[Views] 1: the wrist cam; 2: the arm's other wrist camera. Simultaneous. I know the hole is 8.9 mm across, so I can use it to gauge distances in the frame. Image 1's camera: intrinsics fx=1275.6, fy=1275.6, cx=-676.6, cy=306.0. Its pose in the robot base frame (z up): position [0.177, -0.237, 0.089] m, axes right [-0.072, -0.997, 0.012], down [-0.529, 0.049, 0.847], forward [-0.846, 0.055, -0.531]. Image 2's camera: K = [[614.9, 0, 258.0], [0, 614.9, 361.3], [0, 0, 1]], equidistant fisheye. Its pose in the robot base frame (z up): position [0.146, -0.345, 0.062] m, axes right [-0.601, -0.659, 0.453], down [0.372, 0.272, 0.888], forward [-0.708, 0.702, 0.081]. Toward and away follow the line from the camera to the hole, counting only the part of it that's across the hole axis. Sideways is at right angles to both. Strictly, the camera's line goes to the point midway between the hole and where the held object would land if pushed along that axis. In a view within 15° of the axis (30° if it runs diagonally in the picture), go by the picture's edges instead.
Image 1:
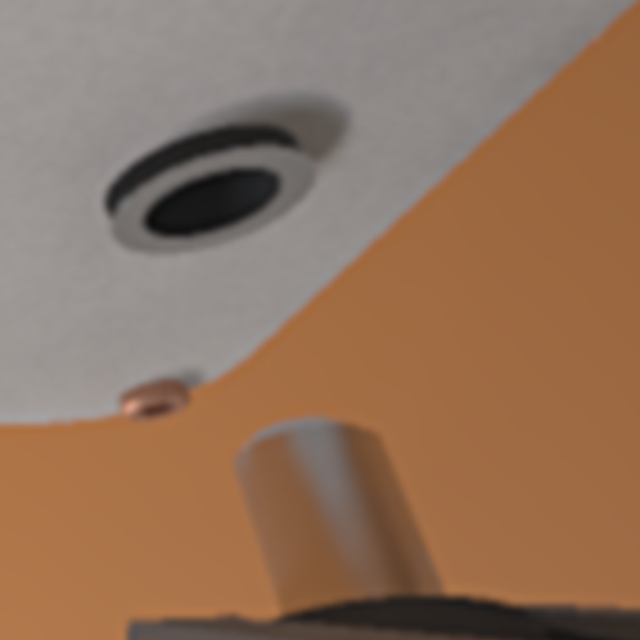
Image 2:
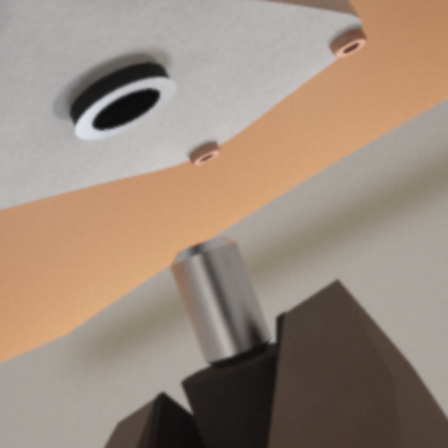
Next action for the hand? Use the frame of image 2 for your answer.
Swing the held part's back end 7° to the right and 2° nearer to the camera, pivoting on its leading end. Shift the held part 0.12 cm nearer to the camera. Then guide it straight in.
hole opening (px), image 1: (210, 203)
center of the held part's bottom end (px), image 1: (299, 439)
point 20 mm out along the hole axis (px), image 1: (328, 452)
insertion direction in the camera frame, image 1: [-0.01, -0.85, 0.53]
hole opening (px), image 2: (126, 109)
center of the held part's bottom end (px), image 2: (200, 245)
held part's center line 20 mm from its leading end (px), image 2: (259, 407)
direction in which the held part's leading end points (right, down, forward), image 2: [-0.34, -0.93, -0.12]
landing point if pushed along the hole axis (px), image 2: (131, 110)
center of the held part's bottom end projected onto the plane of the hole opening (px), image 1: (195, 213)

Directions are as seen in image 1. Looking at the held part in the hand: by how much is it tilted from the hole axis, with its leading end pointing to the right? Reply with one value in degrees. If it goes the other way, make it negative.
3

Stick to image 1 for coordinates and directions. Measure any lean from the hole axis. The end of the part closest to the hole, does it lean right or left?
It leans right.
